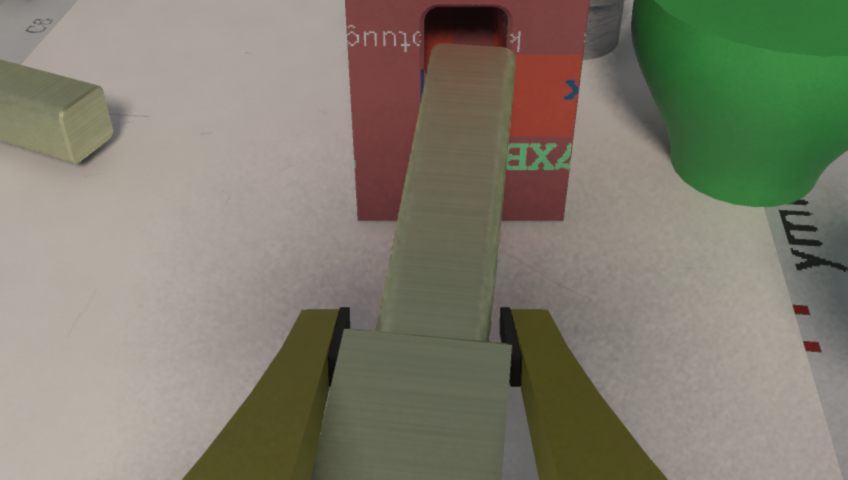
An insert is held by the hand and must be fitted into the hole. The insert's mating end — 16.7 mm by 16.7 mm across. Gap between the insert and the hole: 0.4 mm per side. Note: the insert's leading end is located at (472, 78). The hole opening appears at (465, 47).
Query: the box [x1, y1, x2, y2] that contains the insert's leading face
[434, 43, 513, 110]
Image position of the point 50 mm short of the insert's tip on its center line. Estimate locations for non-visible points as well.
(445, 265)
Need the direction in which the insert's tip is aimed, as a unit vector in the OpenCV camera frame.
[0.12, -0.73, 0.67]
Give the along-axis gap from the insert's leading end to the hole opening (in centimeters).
1.4 cm
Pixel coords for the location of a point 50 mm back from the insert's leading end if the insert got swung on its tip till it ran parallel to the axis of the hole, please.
(484, 235)
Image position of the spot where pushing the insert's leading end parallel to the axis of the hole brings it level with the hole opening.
(469, 43)
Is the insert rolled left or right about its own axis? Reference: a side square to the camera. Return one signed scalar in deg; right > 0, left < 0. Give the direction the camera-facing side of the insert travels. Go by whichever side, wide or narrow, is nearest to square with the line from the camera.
-5
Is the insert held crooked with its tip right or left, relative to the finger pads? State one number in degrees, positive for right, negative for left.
+7
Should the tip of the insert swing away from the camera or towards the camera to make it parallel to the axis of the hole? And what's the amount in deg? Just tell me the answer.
Away, 7°
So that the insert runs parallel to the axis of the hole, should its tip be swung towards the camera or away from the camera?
Away
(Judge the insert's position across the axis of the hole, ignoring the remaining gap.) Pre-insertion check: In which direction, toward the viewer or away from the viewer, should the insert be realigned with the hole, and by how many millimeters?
Away from the viewer, 1 mm
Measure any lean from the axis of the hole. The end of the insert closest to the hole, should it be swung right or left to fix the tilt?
It should be swung left.
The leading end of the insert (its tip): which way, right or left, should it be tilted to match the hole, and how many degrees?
Left, 8°
